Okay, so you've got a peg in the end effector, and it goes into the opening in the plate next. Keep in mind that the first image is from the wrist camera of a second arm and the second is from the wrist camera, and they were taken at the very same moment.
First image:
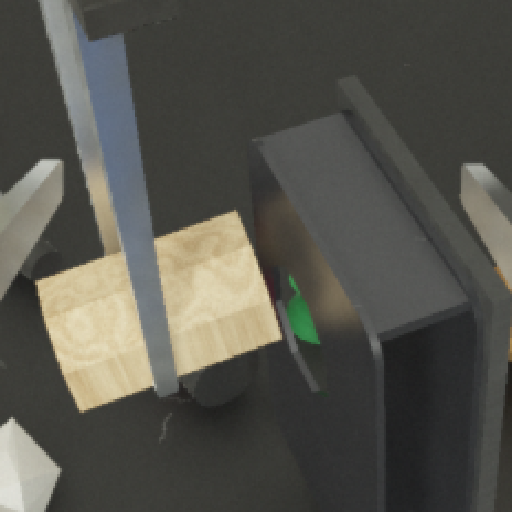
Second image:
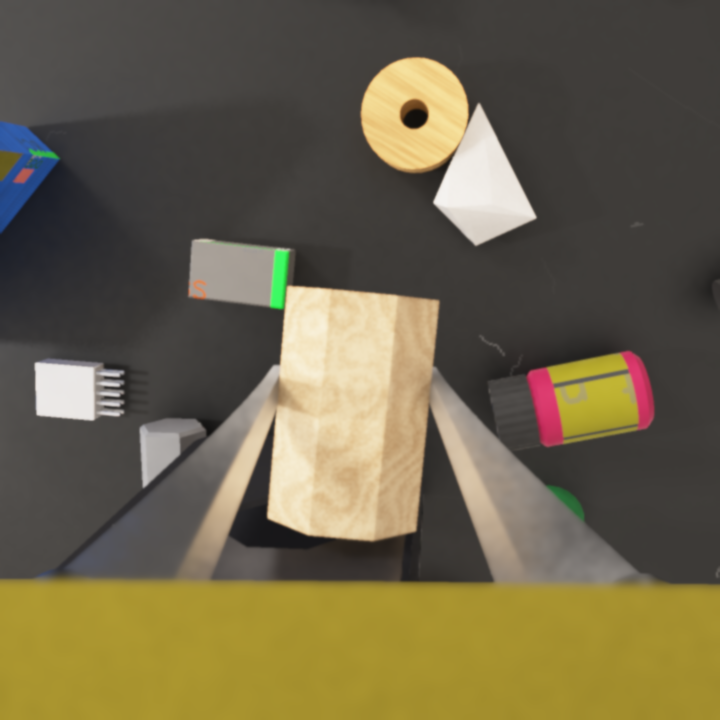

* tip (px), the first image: [258, 275]
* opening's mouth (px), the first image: [299, 330]
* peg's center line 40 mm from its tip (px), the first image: [95, 334]
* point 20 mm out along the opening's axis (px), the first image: [218, 359]
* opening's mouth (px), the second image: [291, 519]
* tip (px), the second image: [342, 516]
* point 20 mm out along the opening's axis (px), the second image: [288, 435]
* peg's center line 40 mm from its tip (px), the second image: [359, 332]
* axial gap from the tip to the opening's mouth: 4.5 mm
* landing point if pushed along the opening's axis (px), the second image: [342, 535]
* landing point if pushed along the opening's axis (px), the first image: [276, 269]
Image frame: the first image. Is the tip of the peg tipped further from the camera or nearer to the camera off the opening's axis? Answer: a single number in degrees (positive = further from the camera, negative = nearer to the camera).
-9.0
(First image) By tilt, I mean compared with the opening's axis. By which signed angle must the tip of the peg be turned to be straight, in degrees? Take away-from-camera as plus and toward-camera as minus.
+9.0°
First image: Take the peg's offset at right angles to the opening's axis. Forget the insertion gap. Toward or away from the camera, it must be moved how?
Toward the camera
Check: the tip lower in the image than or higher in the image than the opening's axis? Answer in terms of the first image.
higher
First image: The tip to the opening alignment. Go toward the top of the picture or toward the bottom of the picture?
down
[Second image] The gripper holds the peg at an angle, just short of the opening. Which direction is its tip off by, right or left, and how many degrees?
Left, 6.3 degrees
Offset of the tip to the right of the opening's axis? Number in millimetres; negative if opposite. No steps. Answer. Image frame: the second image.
11.4
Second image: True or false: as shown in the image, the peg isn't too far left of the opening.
True
